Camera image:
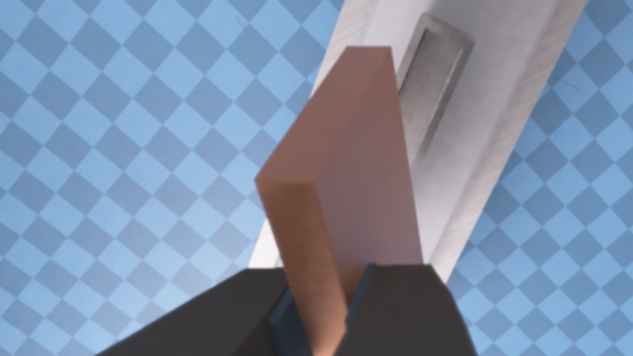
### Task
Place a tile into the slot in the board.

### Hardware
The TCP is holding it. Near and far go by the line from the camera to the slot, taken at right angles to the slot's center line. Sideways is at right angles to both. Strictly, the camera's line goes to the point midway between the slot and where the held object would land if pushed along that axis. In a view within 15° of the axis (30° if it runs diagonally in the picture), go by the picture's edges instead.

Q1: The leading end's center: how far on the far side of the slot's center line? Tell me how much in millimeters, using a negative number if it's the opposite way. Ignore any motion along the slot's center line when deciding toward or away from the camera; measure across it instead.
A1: 0.1
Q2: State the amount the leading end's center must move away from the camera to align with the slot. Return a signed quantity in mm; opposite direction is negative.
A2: -0.1
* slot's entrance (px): [389, 166]
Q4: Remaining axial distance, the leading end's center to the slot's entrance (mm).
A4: Can't tell exactly when looking along the axis: about 0 to 14 mm. A side view would settle it.
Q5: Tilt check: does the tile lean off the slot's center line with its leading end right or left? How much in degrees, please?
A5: 0 degrees
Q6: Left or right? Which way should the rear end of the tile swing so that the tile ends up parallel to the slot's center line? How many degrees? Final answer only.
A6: 0 degrees
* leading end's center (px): [394, 189]
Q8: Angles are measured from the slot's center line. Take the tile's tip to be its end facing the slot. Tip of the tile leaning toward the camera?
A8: Yes
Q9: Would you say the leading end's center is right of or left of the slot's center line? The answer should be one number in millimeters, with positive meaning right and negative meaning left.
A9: 2.4
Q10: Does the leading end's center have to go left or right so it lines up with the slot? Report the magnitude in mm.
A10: 2.4 mm left
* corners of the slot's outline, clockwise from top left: [425, 27], [463, 47], [358, 284], [324, 270]
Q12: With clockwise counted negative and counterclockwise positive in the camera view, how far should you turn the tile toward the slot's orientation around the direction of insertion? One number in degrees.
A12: -28°
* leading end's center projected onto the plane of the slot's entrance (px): [400, 172]
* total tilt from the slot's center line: 20 degrees
